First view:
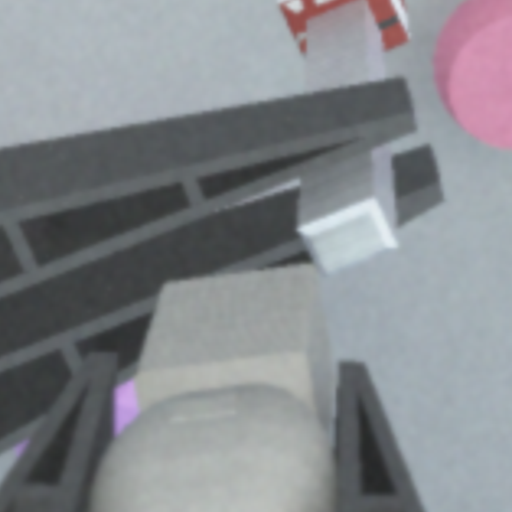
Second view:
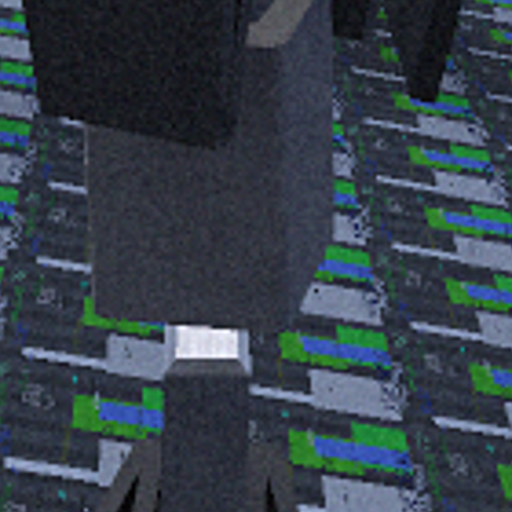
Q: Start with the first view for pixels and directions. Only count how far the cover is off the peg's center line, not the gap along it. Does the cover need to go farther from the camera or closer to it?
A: Closer to the camera, by 5 mm.

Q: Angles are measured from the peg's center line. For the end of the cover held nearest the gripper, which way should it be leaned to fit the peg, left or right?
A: right

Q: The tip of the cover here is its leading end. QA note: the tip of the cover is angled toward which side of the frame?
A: Right

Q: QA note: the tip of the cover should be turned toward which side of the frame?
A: Left

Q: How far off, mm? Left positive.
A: 10 mm

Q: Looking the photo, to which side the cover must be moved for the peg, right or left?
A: Right

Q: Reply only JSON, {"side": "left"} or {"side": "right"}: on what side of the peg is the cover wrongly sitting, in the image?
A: {"side": "left"}

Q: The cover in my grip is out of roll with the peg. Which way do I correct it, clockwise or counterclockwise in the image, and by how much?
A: Counterclockwise, by 14.9°.

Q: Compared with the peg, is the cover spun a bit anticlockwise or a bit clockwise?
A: clockwise

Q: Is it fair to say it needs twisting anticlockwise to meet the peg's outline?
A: Yes

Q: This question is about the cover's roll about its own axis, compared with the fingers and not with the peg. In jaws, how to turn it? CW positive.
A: +11.5°

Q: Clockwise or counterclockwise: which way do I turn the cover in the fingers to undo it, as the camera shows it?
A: clockwise

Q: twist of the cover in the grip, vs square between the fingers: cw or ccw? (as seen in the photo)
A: ccw

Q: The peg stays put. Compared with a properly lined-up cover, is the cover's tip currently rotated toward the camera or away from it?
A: The tip is rotated 2.8° away from the camera.

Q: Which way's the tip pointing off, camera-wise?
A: Away from the camera.
